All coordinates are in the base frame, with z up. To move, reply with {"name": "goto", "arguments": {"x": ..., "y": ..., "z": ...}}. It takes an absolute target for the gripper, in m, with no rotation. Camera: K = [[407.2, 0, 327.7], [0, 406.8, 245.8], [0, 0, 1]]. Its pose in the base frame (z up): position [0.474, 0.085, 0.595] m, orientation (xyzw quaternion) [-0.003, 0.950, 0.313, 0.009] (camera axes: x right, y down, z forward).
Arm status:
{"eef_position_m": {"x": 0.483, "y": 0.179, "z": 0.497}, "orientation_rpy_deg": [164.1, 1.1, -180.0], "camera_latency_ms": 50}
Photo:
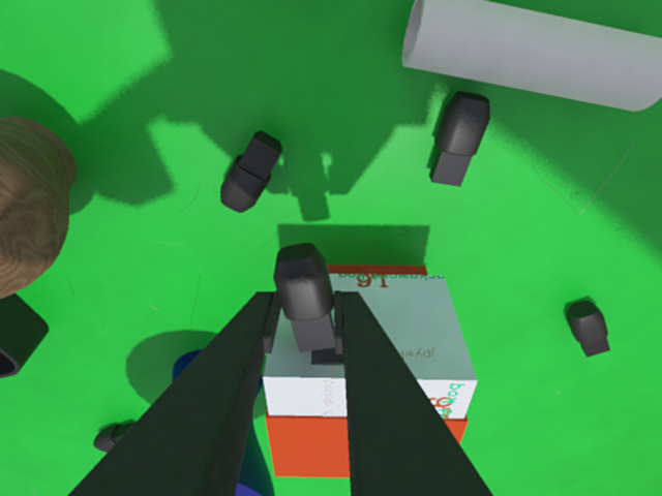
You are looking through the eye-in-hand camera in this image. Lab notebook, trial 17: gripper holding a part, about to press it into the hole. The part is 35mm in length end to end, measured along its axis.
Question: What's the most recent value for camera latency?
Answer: 50 ms

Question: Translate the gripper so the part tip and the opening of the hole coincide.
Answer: {"name": "goto", "arguments": {"x": 0.478, "y": 0.182, "z": 0.498}}
